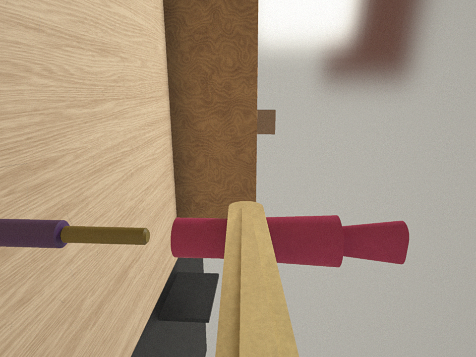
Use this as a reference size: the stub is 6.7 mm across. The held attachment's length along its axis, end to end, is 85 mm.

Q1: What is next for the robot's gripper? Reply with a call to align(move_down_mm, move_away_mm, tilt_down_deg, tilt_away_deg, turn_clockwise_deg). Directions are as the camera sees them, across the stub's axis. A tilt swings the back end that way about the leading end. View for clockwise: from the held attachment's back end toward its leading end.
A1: align(0.0, 0.0, 0, 0, 0)

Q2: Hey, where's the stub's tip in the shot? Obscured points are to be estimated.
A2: (147, 236)

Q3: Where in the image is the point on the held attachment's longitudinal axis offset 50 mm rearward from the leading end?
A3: (305, 240)

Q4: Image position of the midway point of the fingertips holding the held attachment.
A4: (245, 229)

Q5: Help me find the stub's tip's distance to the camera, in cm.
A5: 13.4 cm

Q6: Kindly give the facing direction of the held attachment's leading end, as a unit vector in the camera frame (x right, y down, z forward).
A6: [-1.00, -0.01, 0.07]

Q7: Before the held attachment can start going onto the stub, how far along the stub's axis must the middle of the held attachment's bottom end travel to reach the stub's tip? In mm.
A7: 11.1 mm

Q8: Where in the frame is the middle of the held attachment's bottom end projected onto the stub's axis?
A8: (175, 237)

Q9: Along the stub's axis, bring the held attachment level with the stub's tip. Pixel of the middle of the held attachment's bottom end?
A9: (147, 236)
